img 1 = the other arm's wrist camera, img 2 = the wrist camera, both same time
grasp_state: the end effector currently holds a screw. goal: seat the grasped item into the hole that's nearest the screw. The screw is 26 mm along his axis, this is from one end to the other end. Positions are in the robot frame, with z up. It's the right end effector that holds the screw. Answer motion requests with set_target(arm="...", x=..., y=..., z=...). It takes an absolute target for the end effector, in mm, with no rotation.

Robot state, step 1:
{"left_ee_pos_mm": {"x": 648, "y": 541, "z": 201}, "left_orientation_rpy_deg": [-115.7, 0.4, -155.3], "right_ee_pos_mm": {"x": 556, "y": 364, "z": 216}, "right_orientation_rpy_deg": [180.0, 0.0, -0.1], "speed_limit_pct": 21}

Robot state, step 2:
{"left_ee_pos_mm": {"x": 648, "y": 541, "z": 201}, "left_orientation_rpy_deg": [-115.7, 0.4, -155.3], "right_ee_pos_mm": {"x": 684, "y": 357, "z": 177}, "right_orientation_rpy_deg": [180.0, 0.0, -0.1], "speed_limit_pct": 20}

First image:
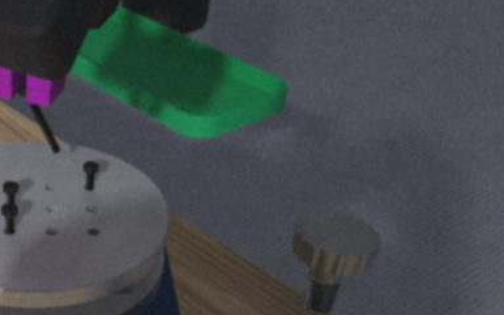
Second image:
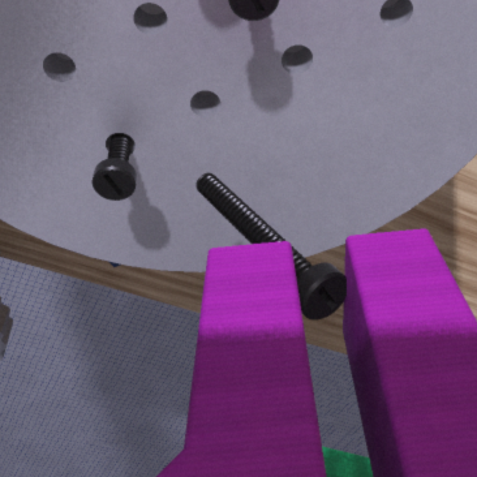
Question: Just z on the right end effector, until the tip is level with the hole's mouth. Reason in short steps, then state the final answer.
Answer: Now at {"x": 684, "y": 357, "z": 177}
Move by {"x": 0, "y": 0, "z": -12}
x: 684 + 0 = 684
y: 357 + 0 = 357
z: 177 - 12 = 165
=> set_target(arm="right", x=684, y=357, z=165)
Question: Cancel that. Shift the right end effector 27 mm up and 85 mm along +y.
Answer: set_target(arm="right", x=684, y=442, z=204)
